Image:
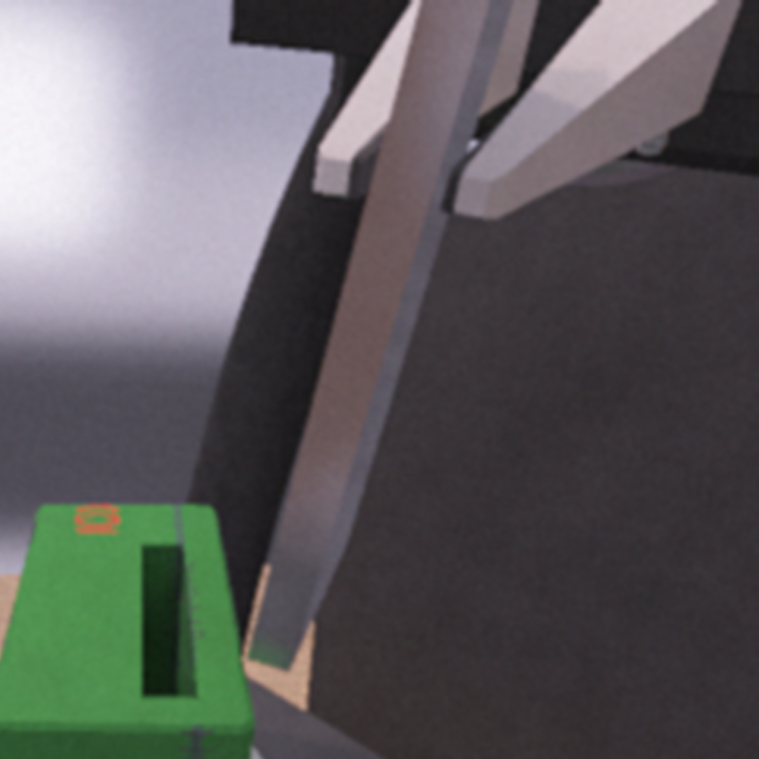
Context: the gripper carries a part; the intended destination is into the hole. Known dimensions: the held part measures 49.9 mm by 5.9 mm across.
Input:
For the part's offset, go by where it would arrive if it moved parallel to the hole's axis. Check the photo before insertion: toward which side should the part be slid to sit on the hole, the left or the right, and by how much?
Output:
The left, 19.8 mm
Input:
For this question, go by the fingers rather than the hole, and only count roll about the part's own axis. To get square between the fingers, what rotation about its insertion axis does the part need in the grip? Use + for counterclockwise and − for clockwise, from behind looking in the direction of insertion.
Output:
-10°
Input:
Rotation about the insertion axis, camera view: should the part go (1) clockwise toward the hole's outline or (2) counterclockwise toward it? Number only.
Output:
2
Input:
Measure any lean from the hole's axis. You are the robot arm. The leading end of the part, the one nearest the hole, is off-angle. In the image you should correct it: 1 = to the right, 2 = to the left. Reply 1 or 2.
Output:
1
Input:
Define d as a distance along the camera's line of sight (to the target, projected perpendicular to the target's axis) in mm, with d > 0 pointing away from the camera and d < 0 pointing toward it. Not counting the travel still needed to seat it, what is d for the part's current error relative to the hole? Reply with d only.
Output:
4.4
